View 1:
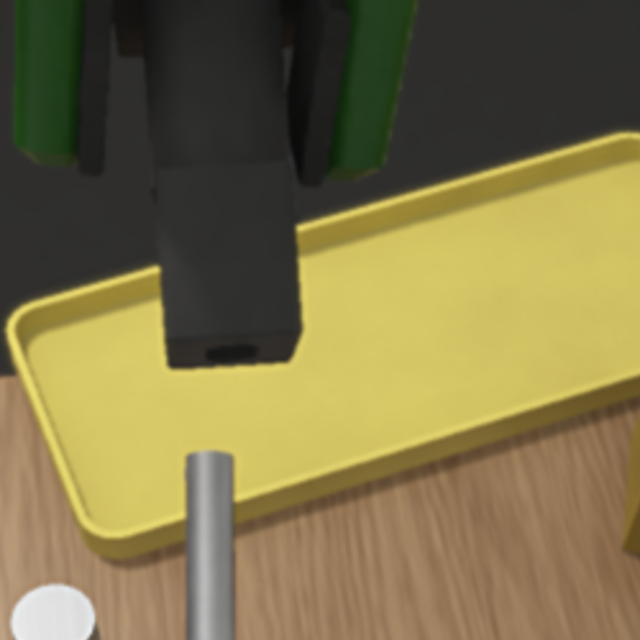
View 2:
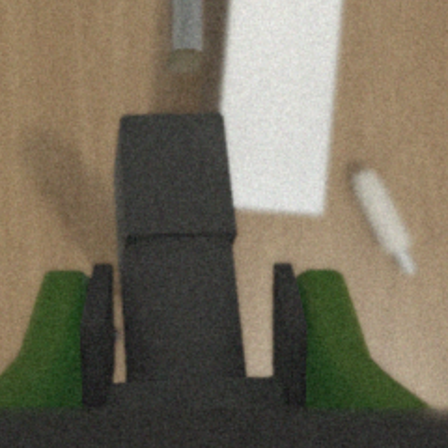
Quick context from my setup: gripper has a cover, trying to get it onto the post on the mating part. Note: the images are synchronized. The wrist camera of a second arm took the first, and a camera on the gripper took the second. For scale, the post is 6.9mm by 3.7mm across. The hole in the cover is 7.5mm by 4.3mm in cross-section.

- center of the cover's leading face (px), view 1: (231, 353)
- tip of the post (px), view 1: (208, 463)
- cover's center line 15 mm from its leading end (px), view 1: (219, 164)
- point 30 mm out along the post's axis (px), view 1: (205, 110)
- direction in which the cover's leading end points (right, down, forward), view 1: [0.07, 1.00, 0.00]
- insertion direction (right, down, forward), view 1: [0.01, 0.98, -0.19]
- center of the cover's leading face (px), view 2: (166, 143)
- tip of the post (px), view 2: (184, 60)
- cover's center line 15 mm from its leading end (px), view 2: (177, 280)
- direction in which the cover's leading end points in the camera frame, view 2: [-0.07, -0.87, 0.50]
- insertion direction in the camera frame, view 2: [0.01, -0.94, 0.33]
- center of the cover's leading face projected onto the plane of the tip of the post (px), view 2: (166, 61)
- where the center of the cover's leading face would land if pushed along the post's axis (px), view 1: (233, 465)

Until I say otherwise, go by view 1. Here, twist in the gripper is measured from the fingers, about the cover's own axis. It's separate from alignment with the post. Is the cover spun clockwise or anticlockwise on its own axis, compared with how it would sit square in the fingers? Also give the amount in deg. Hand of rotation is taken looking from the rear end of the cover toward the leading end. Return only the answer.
7° clockwise

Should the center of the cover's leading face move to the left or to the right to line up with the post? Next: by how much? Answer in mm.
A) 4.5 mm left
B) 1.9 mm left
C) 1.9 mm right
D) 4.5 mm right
B

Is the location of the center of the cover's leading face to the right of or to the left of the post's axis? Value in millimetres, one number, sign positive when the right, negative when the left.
1.9

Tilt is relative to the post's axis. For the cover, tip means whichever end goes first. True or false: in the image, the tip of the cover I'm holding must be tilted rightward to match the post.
False

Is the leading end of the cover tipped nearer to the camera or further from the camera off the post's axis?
further

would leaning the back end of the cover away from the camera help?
yes

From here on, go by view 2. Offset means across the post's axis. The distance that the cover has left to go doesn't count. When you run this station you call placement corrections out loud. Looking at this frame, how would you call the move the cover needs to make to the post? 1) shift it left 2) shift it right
2

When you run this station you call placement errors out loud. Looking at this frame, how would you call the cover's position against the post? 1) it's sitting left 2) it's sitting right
1
